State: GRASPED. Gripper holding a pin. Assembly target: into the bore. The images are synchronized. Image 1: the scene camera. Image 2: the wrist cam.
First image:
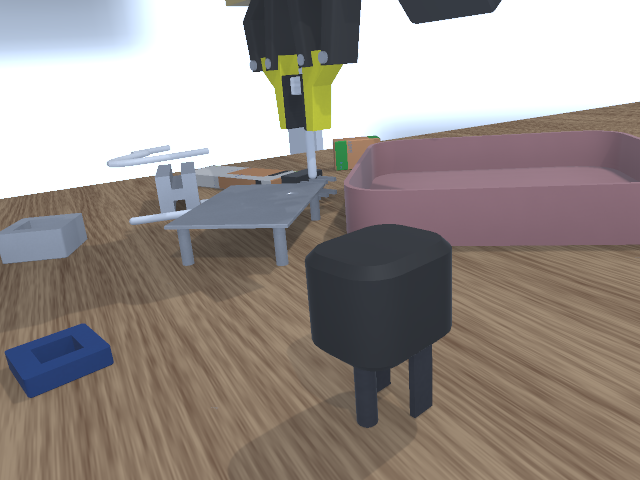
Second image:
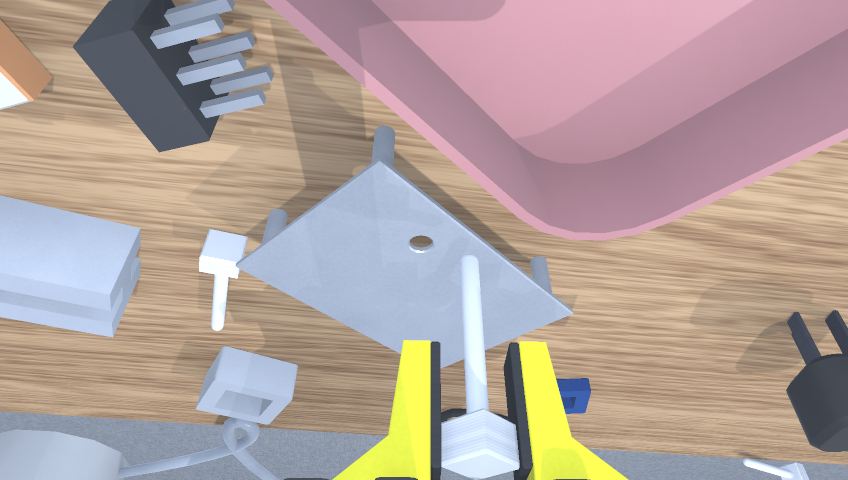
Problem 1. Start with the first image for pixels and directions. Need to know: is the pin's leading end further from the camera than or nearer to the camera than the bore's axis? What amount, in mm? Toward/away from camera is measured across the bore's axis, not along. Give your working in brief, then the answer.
The first image: leading end at (312, 178), bore at (292, 193)
The second image: leading end at (468, 256), bore at (421, 244)
Let g be the gap along the axis, d the offset away from the first image's camera, and s the offset to the right in the first image
s ≈ 10.5 mm
In the first image it looks 6.3 mm out along the axis: 0.98 g + 0.22 d = 6.3
In the second image it looks 10.9 mm across the axis (right is positive): -0.85 d + 0.53 s = 10.9
Solving: g = 7.8 mm, d = -6.3 mm
So: 6.3 mm nearer
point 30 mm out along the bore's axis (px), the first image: (286, 132)
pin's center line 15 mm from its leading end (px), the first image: (310, 147)
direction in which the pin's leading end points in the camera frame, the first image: [0.08, 0.95, 0.31]
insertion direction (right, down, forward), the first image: [0.08, 0.95, 0.31]
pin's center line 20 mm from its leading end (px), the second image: (473, 332)
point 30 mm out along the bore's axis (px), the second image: (419, 354)
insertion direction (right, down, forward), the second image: [0.01, -0.76, 0.65]
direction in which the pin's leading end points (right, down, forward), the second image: [0.01, -0.76, 0.65]
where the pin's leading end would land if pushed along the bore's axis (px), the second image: (467, 230)
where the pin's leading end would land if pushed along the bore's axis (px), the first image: (314, 194)
